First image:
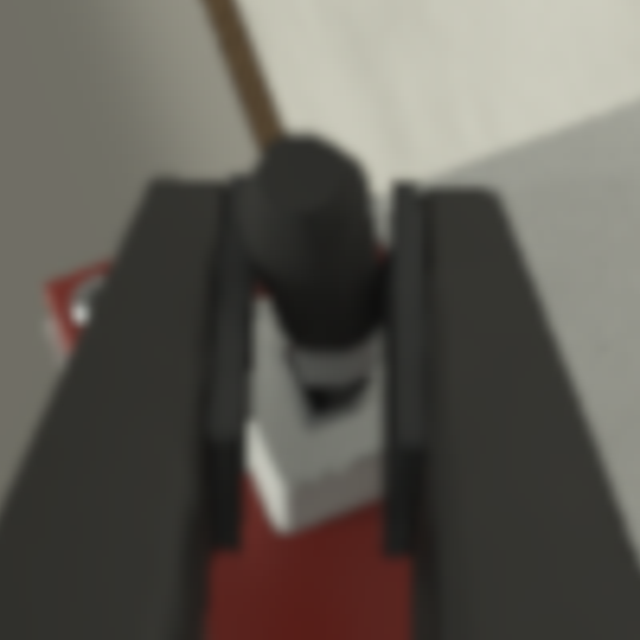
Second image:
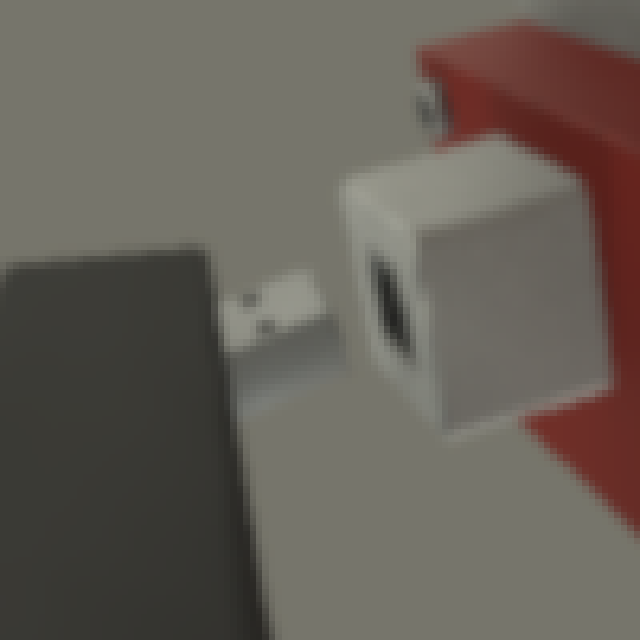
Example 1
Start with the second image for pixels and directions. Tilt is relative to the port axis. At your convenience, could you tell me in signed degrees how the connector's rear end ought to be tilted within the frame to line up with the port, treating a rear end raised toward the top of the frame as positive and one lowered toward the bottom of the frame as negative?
+6°
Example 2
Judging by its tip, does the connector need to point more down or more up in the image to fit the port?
down
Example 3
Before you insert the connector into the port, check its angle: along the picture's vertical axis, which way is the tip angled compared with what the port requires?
Up
